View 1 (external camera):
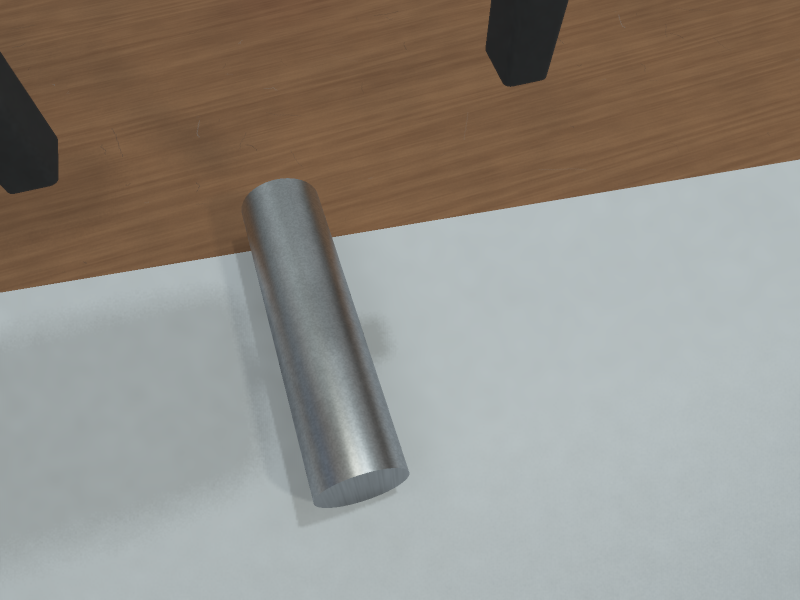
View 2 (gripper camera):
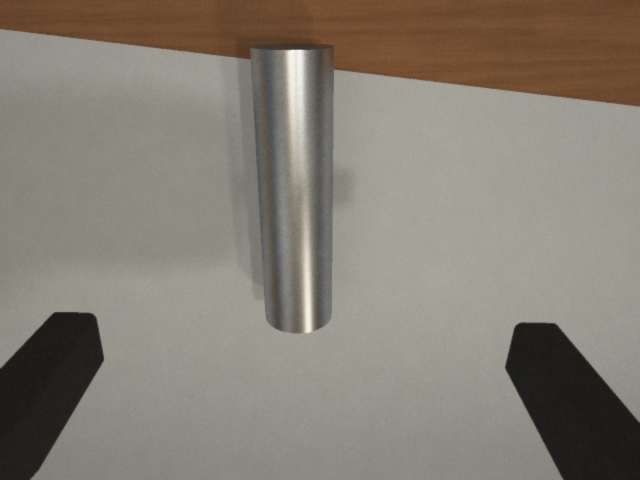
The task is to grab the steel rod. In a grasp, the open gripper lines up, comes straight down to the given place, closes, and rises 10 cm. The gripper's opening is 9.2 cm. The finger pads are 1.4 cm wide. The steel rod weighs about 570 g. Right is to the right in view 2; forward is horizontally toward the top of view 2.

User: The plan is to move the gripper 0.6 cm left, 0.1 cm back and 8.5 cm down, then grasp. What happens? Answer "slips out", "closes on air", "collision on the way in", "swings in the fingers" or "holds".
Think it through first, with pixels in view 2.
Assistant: Open fingertips: (170, 204) and (414, 211)
Their height above the table: 2.4 cm
Way in: clear.
The fingers overlap it by 0.5 cm from their tips.
They meet a corner or a slope.
That's too steep for friction to hold.
Answer: slips out

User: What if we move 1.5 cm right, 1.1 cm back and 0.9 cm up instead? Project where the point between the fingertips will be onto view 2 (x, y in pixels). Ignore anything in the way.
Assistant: (375, 406)

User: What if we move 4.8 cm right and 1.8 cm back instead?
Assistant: (505, 403)

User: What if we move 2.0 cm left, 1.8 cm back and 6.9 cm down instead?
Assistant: (255, 268)

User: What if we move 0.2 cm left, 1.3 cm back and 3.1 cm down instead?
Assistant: (300, 314)

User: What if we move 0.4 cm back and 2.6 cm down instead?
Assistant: (308, 297)

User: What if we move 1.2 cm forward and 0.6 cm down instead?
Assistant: (306, 282)

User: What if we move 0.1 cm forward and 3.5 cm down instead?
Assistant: (308, 264)

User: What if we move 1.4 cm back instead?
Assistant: (307, 391)
